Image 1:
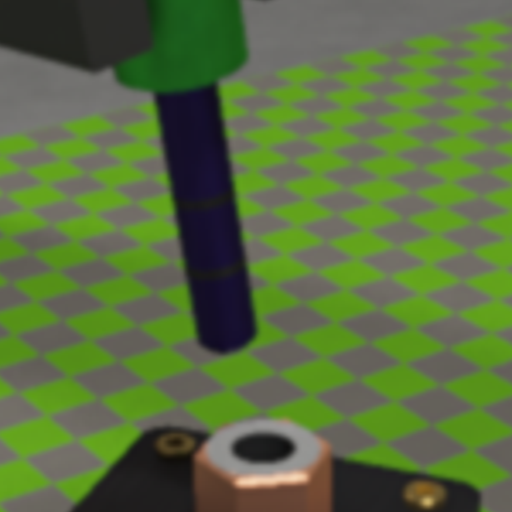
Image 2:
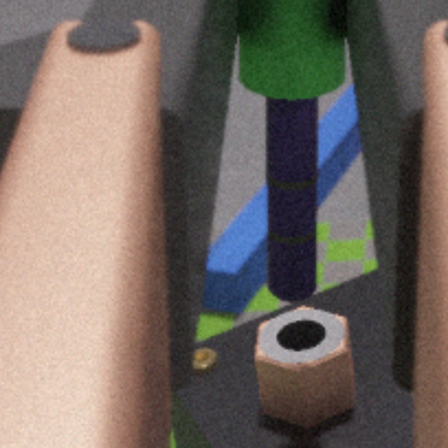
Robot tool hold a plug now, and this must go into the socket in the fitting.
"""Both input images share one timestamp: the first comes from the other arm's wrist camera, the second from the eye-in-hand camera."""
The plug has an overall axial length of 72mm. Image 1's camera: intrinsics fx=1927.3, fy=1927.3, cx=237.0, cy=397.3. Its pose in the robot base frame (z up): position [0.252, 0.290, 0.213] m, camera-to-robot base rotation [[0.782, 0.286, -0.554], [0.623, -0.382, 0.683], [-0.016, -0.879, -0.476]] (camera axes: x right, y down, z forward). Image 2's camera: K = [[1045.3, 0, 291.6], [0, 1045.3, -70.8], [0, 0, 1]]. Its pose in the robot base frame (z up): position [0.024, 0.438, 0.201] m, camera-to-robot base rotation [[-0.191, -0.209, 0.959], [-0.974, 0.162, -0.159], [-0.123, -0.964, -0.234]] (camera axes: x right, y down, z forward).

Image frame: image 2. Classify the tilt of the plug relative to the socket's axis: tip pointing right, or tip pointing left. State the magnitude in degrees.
7° left
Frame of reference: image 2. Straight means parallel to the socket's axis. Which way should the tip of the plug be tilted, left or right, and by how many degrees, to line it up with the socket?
Right, 7 degrees
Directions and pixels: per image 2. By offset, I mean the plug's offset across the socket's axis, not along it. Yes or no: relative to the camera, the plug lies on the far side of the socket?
No
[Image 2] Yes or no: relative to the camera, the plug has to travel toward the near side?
No
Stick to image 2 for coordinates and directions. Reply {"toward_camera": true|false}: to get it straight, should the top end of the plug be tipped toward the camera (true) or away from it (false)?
{"toward_camera": false}
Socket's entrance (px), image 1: (263, 448)
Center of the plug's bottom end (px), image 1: (228, 343)
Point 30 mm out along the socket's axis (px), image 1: (260, 172)
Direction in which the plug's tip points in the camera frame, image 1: [0.14, 0.85, 0.50]
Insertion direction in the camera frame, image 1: [0.02, 0.88, 0.48]
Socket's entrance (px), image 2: (301, 335)
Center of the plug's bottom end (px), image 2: (292, 291)
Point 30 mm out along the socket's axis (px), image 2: (273, 130)
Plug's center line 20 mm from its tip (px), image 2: (292, 150)
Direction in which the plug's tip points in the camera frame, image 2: [0.00, 0.96, 0.29]
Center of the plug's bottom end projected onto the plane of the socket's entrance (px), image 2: (301, 359)
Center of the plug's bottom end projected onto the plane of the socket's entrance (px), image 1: (230, 429)
